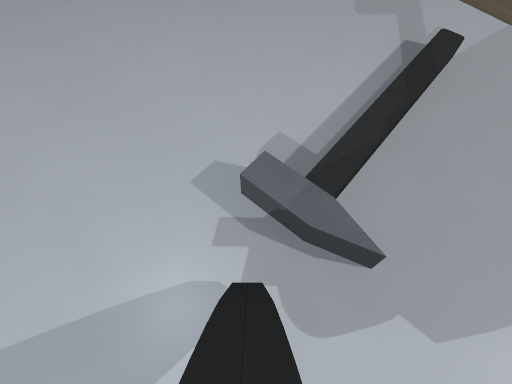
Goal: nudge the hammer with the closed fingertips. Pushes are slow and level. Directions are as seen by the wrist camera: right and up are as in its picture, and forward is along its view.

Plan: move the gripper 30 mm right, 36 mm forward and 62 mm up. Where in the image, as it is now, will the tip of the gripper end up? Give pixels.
(296, 170)

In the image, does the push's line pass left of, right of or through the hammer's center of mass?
Left of it

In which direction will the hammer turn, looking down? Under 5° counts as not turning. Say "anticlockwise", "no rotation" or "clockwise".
clockwise
